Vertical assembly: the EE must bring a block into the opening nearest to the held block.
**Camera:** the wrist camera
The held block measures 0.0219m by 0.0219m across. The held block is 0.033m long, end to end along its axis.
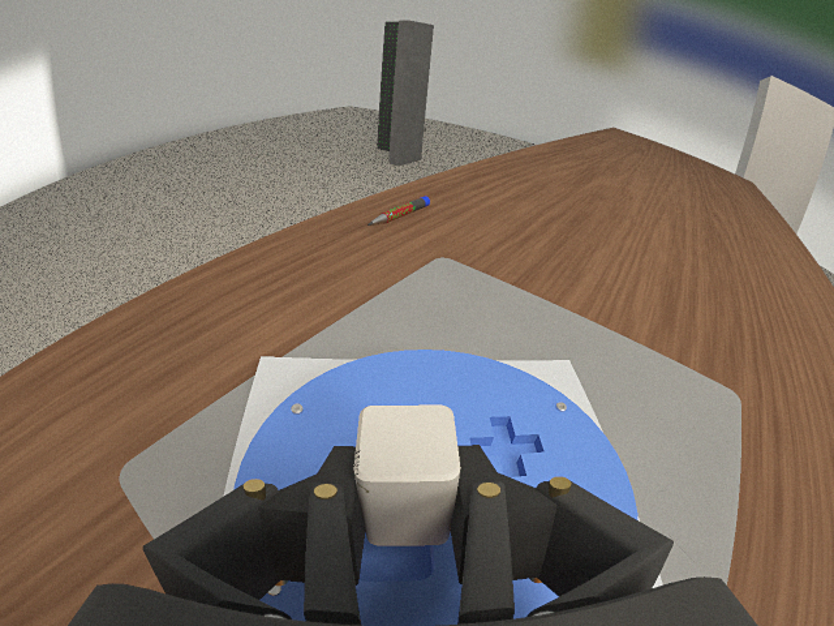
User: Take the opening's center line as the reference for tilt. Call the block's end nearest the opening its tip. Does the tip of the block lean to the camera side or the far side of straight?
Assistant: It leans to the camera side, by 4°.
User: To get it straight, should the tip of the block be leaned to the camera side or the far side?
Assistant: Lean it 4° to the far side.
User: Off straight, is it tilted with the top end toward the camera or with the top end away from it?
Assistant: Top away
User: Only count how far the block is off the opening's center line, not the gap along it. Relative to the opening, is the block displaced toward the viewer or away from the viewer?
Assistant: Away from the viewer
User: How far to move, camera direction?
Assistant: 4.2 mm toward the camera.
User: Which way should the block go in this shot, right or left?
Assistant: It should go left.
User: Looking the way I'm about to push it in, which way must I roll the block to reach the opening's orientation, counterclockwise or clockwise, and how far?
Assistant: Counterclockwise, 3°.
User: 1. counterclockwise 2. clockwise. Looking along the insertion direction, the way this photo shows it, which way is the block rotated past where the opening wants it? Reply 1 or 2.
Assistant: 2
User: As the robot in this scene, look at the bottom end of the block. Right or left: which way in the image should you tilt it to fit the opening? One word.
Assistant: left
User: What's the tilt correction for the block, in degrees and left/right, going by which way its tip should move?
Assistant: 4° left
